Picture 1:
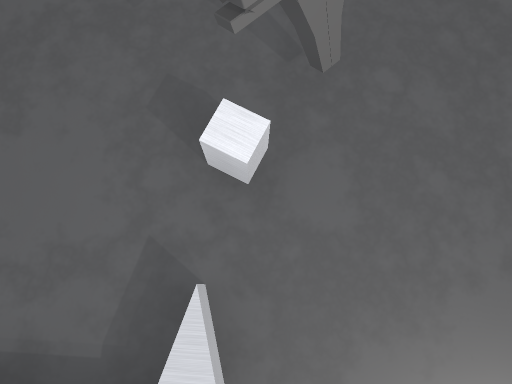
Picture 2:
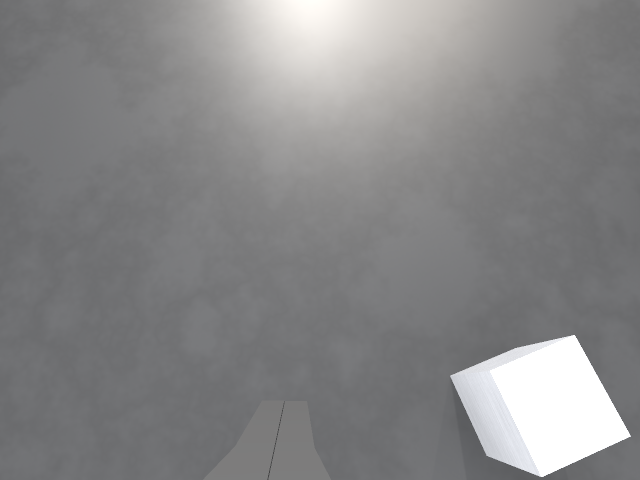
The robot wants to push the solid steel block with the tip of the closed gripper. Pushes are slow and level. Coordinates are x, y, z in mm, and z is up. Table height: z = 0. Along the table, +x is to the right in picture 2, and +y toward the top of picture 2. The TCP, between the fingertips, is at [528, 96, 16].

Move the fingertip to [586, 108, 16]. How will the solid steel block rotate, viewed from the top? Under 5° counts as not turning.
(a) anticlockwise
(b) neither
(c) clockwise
c

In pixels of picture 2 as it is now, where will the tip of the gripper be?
[492, 372]

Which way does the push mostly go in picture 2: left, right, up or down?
right

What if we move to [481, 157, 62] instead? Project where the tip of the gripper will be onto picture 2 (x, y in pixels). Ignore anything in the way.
[59, 133]

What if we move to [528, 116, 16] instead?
[284, 344]

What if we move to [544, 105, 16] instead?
[343, 382]

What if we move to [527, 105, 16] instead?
[281, 382]
